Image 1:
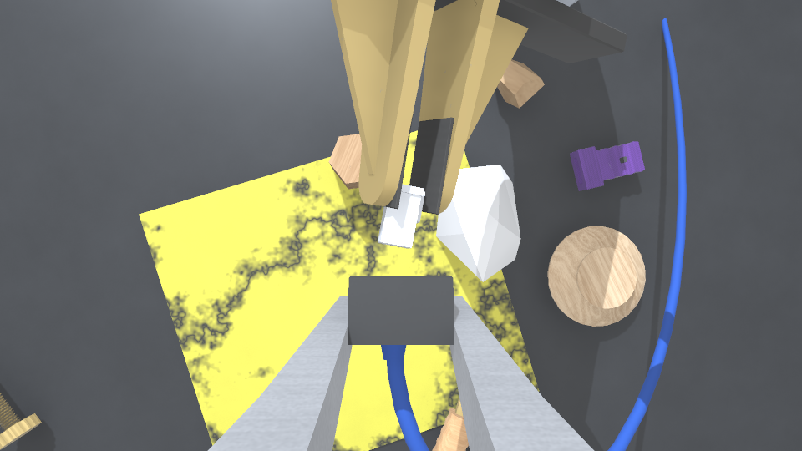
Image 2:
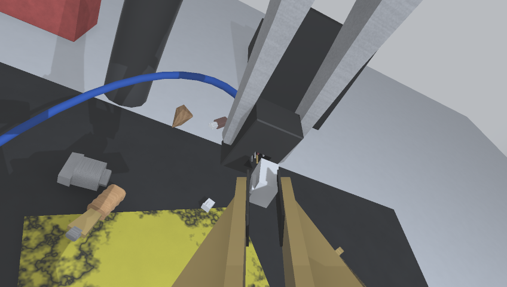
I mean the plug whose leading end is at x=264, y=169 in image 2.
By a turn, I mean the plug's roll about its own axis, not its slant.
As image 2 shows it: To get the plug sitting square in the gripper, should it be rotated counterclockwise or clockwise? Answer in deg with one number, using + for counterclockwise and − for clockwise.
23
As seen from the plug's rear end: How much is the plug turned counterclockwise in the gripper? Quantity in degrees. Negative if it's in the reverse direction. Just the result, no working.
-23
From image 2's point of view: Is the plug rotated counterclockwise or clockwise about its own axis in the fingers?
Clockwise
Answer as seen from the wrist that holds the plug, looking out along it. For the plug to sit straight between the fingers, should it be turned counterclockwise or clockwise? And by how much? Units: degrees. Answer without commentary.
Counterclockwise, 23°
